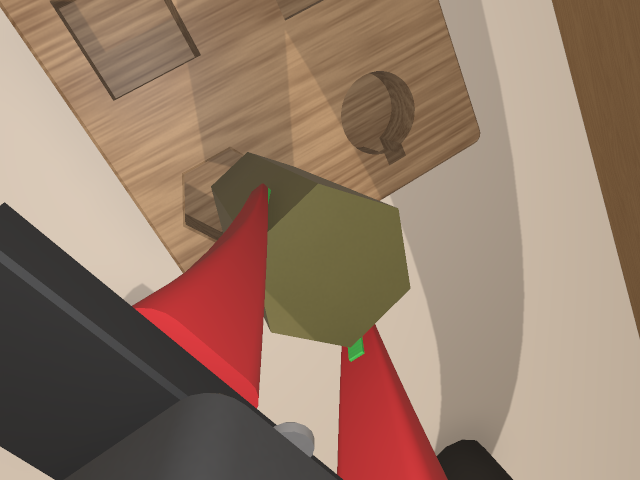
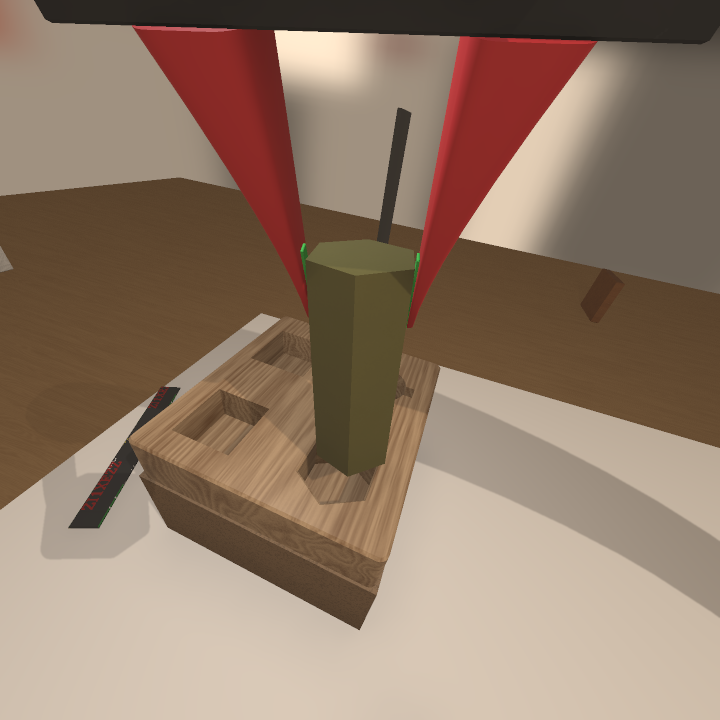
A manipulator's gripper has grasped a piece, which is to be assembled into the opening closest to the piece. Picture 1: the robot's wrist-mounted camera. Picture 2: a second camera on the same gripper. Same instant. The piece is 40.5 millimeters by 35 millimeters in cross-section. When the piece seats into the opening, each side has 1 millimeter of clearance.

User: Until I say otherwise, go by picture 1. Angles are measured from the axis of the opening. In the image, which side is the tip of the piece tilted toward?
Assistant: Right
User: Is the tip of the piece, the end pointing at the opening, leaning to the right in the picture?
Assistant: Yes
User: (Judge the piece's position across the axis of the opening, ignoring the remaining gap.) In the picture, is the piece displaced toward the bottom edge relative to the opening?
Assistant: No
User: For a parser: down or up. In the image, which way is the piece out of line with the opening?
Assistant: up
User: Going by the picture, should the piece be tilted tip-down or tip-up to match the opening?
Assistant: tip-up
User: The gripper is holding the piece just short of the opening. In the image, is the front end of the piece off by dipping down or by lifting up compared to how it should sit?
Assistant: down
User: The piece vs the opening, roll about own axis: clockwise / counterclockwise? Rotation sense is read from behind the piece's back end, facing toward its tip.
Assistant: Counterclockwise
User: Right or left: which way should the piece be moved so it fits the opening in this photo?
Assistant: left
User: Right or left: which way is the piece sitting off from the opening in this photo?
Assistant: right
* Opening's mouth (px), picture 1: [229, 199]
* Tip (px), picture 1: [258, 200]
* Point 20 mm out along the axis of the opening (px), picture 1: [238, 211]
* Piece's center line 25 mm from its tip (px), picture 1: [270, 210]
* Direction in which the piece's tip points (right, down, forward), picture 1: [-0.29, -0.23, 0.93]
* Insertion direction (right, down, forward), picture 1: [-0.33, -0.30, 0.90]
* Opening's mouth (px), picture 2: [338, 467]
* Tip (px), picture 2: [353, 443]
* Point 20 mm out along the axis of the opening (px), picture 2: [341, 444]
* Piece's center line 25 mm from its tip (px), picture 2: [355, 410]
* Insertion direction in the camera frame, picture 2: [-0.13, 0.79, 0.60]
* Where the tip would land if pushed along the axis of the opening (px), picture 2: [351, 455]
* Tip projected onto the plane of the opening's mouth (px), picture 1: [253, 194]
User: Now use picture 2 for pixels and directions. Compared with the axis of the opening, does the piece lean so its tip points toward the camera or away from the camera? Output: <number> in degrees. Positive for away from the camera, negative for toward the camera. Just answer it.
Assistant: -1
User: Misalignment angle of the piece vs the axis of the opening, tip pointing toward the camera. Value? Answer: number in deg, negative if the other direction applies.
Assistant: 1
